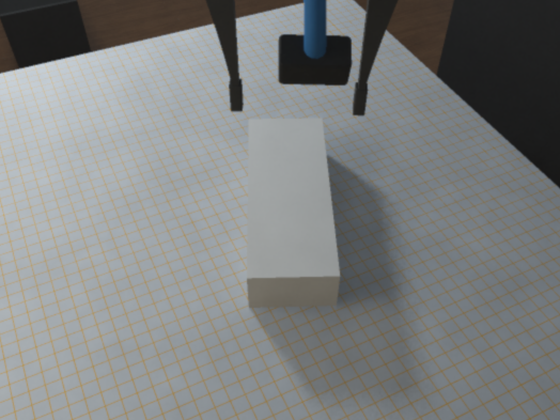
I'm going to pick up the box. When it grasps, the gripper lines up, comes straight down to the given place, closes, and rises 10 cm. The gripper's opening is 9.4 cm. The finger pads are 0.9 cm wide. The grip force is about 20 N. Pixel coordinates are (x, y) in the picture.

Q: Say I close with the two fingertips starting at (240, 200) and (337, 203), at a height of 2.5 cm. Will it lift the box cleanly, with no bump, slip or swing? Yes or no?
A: Yes
